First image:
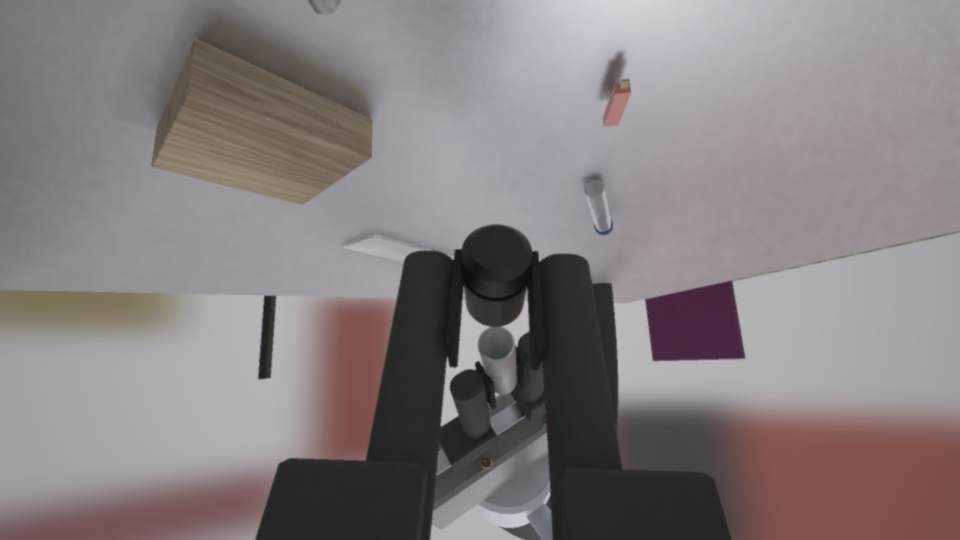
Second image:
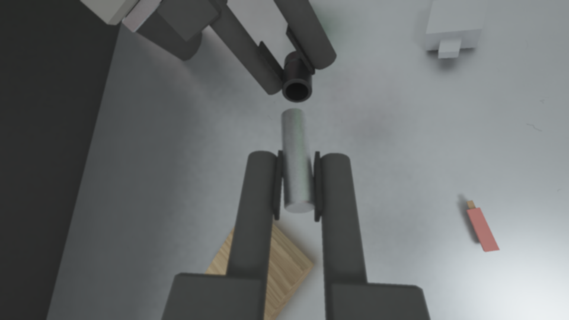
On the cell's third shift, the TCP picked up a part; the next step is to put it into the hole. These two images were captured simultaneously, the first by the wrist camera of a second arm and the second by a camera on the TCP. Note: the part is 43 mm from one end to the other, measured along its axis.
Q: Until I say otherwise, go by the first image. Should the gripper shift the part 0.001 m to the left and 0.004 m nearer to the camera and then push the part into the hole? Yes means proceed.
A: No. That move goes the wrong way. Swing the part's tail end 4° to the left and 3° nearer to the camera, pivoting on its leading end. Move the part 0.001 m to the left and 0.004 m further from the camera. Then push it straight in.
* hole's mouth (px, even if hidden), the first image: [494, 301]
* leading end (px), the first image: [496, 342]
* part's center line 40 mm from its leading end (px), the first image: [502, 378]
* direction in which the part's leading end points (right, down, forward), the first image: [-0.09, -0.48, -0.87]
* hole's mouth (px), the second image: [296, 91]
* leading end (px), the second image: [293, 116]
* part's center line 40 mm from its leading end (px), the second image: [299, 201]
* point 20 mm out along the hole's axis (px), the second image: [295, 122]
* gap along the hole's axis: 0.019 m
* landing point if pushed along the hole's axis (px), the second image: [294, 86]
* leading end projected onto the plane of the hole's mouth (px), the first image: [497, 313]
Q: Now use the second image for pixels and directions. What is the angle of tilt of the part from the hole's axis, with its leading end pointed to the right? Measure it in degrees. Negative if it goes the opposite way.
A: -5
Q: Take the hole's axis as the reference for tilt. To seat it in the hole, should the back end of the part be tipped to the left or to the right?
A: left
